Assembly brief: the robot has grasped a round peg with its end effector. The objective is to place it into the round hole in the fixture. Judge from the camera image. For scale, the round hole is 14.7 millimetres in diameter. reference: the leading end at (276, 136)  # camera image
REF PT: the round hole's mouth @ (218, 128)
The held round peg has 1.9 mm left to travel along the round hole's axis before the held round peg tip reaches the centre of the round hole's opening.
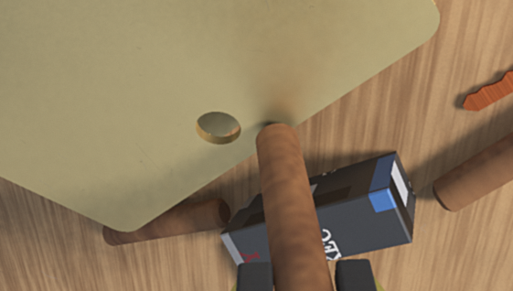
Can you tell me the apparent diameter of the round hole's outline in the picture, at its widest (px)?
46
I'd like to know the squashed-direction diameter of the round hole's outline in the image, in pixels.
33
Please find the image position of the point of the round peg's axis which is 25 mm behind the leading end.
(286, 193)
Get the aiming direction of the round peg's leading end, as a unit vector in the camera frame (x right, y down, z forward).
[-0.14, -0.68, 0.72]
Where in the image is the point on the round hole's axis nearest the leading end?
(217, 132)
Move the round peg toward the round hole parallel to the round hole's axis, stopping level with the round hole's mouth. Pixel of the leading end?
(276, 132)
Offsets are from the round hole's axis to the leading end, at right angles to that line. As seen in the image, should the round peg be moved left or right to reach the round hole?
Left
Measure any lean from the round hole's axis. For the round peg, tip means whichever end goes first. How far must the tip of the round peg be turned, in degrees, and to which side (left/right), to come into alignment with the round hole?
6 degrees, right
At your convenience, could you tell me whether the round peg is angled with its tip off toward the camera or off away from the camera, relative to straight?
Away
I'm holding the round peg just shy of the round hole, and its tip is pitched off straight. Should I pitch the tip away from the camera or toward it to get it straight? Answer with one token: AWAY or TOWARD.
TOWARD
